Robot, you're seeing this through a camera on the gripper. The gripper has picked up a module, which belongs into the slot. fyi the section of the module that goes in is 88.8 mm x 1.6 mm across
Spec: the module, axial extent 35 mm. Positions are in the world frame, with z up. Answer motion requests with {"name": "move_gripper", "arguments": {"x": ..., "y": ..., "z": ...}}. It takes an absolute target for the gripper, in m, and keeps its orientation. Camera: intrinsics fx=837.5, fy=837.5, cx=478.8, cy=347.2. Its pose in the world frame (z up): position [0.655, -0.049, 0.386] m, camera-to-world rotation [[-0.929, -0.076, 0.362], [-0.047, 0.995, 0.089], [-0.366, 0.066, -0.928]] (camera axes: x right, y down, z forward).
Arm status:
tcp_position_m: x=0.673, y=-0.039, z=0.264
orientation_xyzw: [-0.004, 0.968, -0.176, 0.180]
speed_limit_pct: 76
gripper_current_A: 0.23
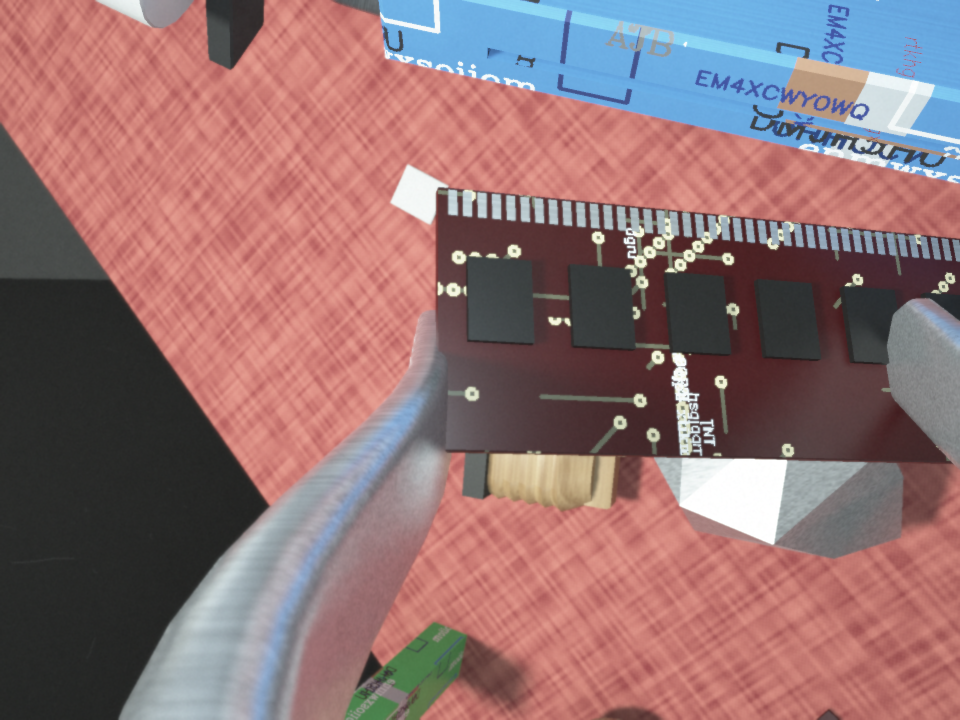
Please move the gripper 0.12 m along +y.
{"name": "move_gripper", "arguments": {"x": 0.673, "y": 0.081, "z": 0.264}}

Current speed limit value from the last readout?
76%

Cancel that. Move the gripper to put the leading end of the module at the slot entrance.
{"name": "move_gripper", "arguments": {"x": 0.668, "y": -0.054, "z": 0.260}}
